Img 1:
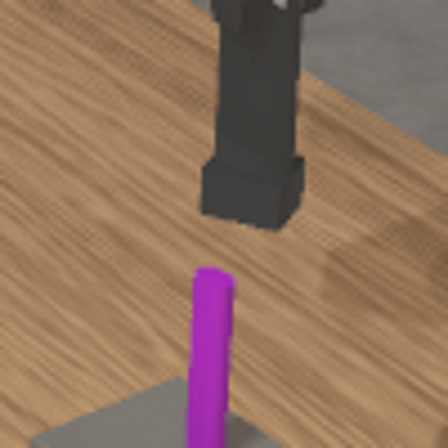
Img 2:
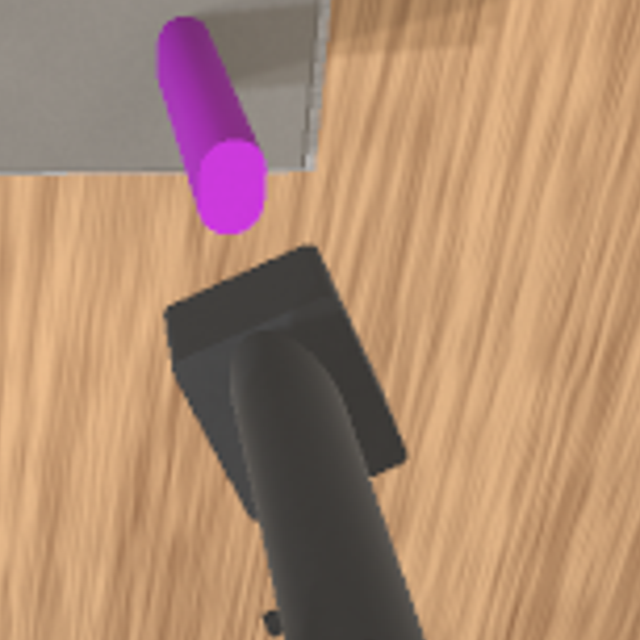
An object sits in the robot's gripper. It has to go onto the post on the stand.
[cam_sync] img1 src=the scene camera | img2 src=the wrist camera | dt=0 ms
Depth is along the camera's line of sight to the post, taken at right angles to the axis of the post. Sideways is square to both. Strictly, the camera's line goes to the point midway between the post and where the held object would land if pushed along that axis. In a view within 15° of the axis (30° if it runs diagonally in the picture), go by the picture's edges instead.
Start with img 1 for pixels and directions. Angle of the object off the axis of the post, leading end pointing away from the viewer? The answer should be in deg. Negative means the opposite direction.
2

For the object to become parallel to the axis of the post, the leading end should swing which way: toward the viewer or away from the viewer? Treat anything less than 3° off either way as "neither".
neither

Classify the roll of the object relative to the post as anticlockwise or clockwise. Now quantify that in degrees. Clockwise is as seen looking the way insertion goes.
anticlockwise, 27°

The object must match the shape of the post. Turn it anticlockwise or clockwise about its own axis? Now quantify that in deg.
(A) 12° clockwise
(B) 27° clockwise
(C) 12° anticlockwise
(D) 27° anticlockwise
B

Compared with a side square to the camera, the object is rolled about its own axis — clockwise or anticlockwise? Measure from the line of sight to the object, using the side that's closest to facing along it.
clockwise

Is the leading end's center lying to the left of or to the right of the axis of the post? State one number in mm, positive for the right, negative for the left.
6

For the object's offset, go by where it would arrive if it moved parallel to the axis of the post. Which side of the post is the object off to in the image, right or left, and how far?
Right, 6 mm

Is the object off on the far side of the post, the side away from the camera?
No

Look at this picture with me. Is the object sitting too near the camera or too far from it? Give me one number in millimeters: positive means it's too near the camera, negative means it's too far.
+4 mm
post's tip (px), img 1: [214, 276]
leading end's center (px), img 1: [251, 208]
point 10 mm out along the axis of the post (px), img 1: [217, 230]
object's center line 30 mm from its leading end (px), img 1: [258, 63]
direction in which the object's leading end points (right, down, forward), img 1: [-0.01, 0.88, 0.47]
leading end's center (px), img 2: [275, 354]
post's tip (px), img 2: [232, 188]
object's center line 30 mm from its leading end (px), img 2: [337, 576]
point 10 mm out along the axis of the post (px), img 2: [248, 232]
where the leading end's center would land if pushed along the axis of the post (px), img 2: [244, 264]
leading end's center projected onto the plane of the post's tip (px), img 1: [246, 290]
